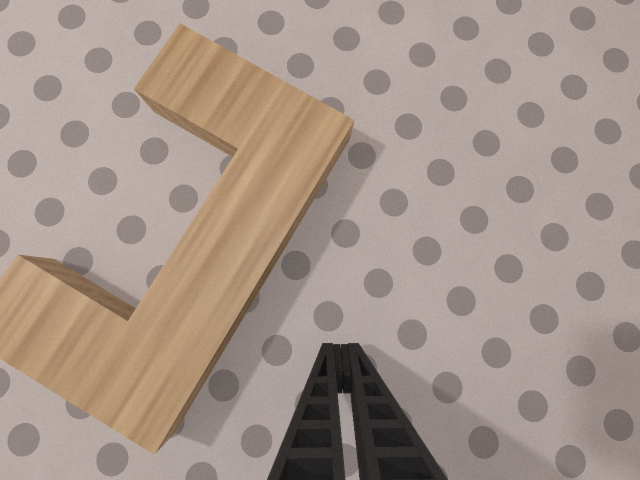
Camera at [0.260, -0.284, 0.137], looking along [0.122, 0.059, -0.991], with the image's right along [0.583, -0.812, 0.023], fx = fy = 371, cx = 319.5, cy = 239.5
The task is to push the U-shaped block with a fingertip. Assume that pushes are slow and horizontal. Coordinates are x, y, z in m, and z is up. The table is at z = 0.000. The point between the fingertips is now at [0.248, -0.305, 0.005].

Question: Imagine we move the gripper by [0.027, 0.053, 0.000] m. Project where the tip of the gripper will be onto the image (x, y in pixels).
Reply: [264, 202]

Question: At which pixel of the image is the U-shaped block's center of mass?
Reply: [193, 235]

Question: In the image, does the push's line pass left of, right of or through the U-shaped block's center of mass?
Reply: Right of it

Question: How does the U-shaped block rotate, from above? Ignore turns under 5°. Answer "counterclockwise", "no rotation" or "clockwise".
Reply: counterclockwise

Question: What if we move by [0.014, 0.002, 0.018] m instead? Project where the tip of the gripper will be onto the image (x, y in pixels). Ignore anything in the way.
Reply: [364, 320]

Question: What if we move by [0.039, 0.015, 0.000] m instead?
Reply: [368, 237]

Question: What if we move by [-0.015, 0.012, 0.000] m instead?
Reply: [285, 369]
